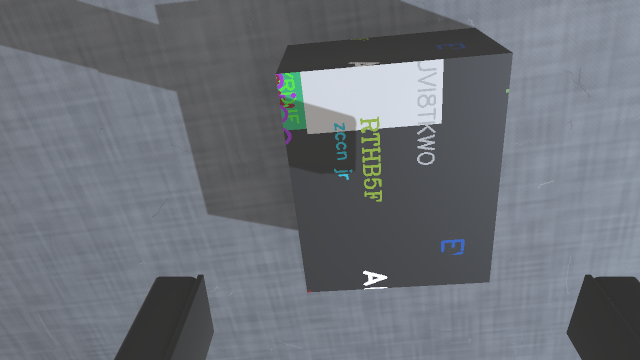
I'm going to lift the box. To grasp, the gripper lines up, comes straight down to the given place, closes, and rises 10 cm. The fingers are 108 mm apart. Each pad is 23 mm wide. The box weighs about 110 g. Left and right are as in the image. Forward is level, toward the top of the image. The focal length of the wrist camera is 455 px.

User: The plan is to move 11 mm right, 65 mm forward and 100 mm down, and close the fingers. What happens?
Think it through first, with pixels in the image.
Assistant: Open fingertips: (272, 20) and (531, 15)
Their height above the table: 14 mm
Way in: clear.
The fingers overlap it by 36 mm from their tips.
They meet a corner or a slope.
That's too steep for friction to hold.
Answer: It slips out as the fingers close.

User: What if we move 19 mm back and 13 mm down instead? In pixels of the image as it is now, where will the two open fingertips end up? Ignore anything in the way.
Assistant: (224, 315) and (541, 316)

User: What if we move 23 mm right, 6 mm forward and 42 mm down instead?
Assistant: (296, 212) and (589, 210)

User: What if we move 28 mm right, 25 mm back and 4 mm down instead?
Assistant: (304, 353) and (636, 355)

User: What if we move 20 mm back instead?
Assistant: (216, 350) and (557, 352)

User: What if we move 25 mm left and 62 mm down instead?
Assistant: (184, 197) and (443, 196)

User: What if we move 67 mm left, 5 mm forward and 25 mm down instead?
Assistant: (34, 238) and (345, 237)

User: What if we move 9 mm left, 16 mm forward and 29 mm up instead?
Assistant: (130, 343) and (613, 346)
